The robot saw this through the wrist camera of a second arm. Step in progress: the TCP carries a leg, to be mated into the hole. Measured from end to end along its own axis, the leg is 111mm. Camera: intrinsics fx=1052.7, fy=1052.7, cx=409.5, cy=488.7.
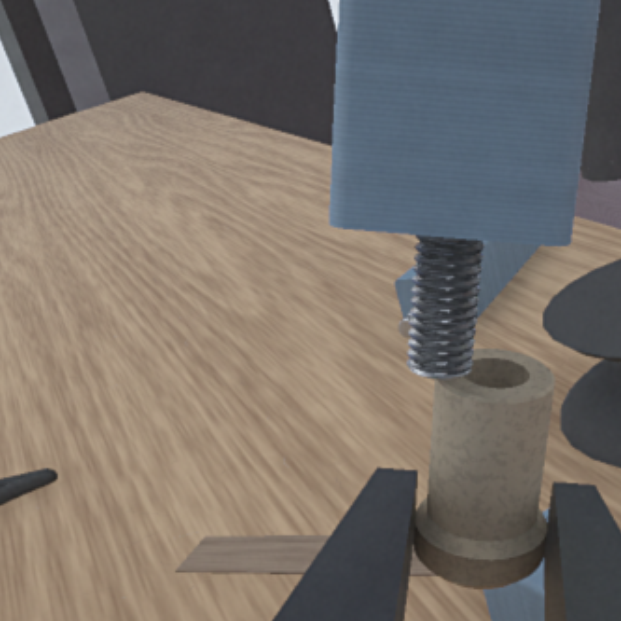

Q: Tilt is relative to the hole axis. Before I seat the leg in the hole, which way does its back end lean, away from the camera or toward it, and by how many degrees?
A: Away from the camera, by 4 degrees.
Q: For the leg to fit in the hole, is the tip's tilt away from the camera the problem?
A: No
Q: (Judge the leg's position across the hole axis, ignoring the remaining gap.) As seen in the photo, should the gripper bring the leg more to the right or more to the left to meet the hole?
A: It should bring it more to the right.
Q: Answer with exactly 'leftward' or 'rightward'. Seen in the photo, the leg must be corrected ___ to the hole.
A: rightward
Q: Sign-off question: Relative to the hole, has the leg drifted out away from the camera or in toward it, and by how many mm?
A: In toward the camera, 3.3 mm
